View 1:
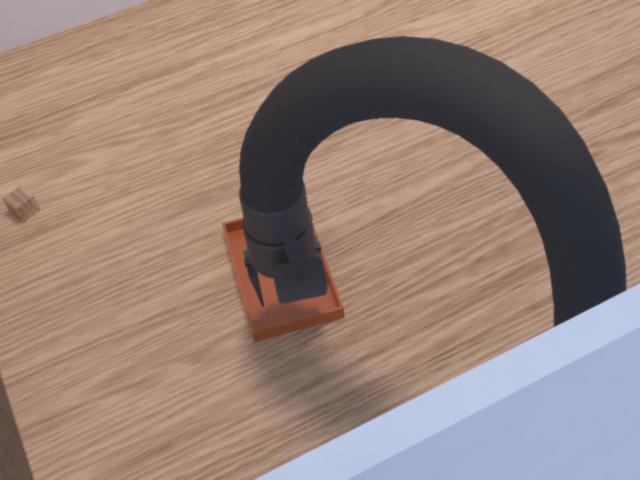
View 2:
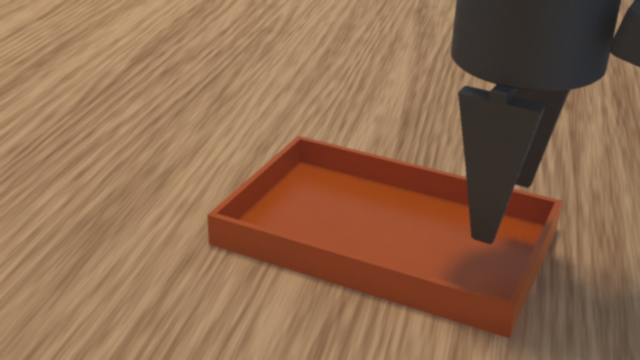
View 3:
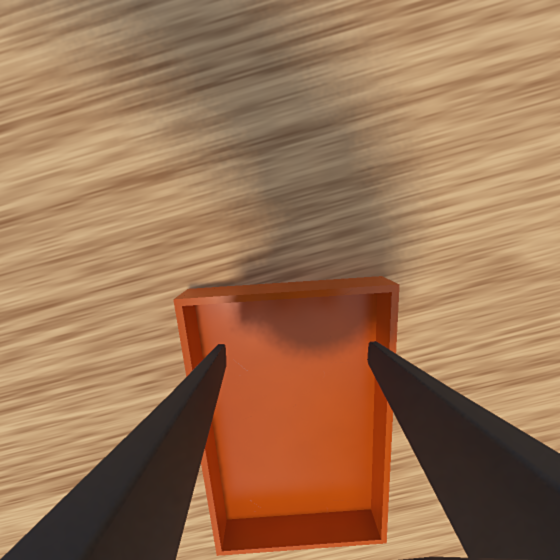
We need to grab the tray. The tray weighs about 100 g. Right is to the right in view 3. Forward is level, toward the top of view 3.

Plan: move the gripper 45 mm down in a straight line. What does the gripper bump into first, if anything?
The tray
